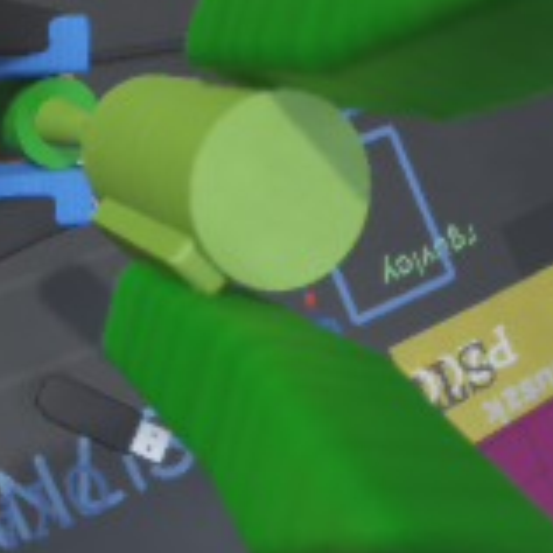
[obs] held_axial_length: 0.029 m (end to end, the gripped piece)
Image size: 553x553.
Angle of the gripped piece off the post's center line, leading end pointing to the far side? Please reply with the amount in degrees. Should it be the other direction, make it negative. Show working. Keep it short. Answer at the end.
If it were straight, the gripped piece would be seen about 28° from end-on
It's seen about 21° from end-on
Its tail end leans 28 - 21 = 7° to the near side, so its leading end points to the far side
=> 7
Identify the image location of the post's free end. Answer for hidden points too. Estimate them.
(93, 133)
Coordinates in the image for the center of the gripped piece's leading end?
(153, 151)
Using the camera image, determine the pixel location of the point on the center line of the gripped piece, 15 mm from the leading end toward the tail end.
(212, 170)
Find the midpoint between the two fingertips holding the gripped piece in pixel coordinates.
(221, 181)
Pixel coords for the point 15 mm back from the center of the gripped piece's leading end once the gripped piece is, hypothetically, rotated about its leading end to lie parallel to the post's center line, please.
(230, 175)
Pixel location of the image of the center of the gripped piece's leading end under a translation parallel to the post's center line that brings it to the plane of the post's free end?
(92, 132)
